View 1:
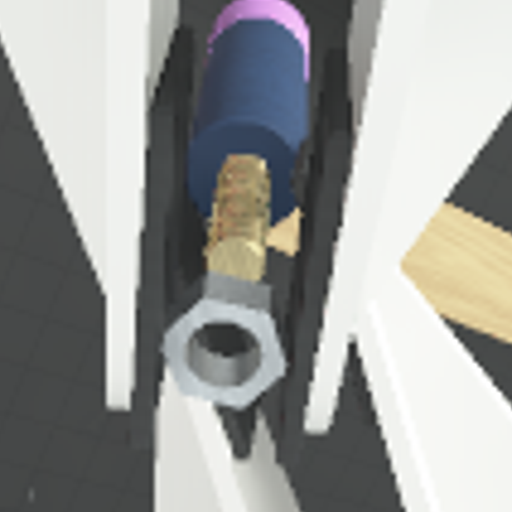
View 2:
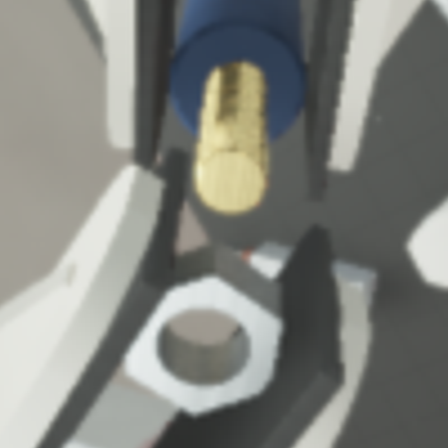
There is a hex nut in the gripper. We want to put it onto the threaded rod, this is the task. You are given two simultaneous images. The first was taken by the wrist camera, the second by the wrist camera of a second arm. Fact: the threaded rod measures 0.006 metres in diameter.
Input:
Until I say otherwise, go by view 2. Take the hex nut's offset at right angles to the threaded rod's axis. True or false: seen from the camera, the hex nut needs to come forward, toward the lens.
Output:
True

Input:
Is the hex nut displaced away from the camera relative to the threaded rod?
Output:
Yes

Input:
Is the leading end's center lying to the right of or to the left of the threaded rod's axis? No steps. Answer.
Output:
Left

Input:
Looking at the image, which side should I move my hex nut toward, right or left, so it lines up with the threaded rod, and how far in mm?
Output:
Right, 1.0 mm
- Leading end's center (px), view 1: (227, 324)
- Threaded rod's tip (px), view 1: (234, 265)
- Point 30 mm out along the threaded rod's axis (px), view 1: (213, 440)
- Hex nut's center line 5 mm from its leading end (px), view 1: (223, 354)
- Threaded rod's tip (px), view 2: (231, 182)
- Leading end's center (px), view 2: (206, 306)
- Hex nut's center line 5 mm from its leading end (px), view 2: (203, 346)
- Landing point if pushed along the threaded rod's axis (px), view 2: (216, 204)
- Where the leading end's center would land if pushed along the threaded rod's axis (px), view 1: (236, 243)
